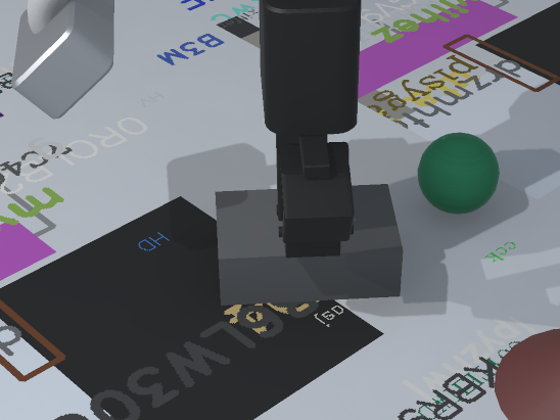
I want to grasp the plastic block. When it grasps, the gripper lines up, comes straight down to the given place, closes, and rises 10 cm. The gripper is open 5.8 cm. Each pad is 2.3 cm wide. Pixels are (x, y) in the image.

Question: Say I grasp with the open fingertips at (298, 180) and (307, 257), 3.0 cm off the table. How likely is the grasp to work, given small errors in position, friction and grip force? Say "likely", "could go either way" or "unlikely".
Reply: unlikely
